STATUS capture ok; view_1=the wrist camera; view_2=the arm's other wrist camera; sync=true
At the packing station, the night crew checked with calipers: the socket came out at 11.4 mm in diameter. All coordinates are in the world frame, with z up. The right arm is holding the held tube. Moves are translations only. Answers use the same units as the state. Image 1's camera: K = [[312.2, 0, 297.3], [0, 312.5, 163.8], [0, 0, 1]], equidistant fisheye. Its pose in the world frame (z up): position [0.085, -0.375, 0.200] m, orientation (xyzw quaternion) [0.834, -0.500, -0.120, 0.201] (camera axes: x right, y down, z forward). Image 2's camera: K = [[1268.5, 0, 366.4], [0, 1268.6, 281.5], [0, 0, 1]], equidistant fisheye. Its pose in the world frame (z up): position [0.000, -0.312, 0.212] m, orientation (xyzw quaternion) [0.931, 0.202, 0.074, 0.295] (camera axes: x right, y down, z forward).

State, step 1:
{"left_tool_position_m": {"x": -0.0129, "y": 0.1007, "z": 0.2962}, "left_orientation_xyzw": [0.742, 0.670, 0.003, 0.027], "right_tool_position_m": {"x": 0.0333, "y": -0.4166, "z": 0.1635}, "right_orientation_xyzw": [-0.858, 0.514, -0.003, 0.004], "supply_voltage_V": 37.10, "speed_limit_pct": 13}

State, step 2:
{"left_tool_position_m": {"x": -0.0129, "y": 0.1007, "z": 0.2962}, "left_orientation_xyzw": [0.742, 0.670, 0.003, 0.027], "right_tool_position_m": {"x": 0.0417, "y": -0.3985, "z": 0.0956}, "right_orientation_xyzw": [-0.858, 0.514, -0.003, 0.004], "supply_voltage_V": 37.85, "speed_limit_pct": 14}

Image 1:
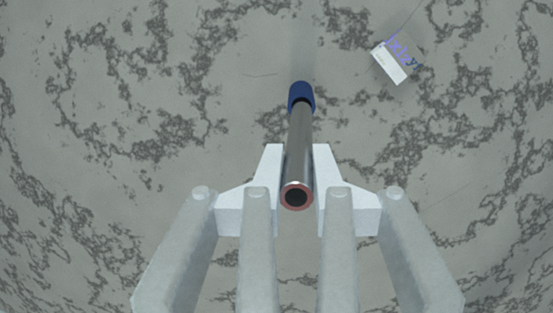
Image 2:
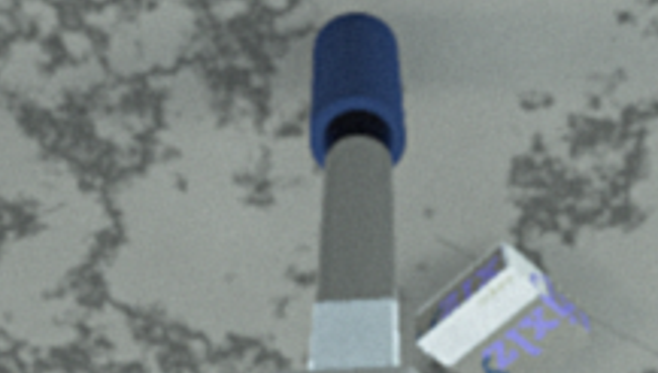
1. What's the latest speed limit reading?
14%

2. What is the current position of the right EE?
{"x": 0.0417, "y": -0.3985, "z": 0.0956}
